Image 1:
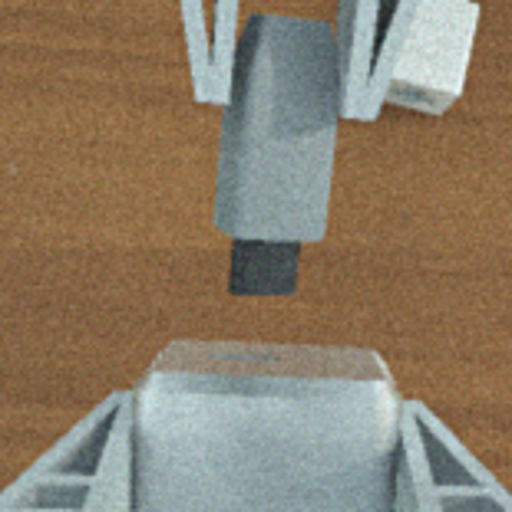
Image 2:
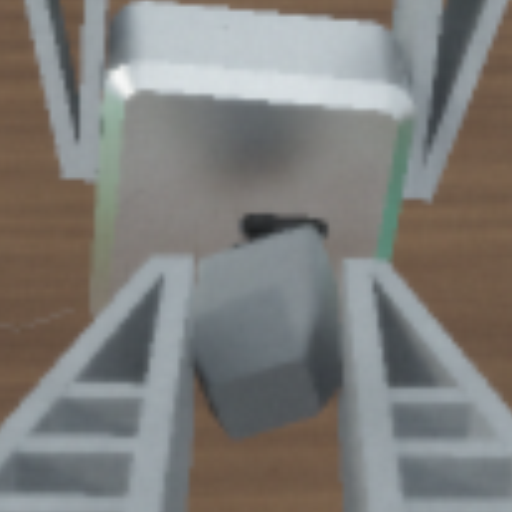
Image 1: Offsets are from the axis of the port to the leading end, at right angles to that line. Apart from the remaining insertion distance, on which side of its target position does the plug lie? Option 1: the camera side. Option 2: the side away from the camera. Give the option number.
1

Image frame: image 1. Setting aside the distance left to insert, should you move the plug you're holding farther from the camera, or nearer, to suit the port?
Farther

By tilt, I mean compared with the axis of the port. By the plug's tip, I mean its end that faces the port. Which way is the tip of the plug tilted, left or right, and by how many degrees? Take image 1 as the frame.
Left, 4 degrees

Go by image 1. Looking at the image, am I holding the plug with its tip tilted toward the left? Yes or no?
Yes

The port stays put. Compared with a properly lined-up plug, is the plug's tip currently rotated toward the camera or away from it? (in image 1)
The tip is rotated 8° away from the camera.

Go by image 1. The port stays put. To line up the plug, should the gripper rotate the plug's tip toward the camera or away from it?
Rotate the tip 8° toward the camera.

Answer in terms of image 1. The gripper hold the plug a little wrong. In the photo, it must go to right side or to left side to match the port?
Left side

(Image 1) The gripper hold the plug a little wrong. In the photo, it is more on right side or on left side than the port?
Right side

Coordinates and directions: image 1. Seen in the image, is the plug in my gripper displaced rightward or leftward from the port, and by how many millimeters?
Rightward, 2 mm
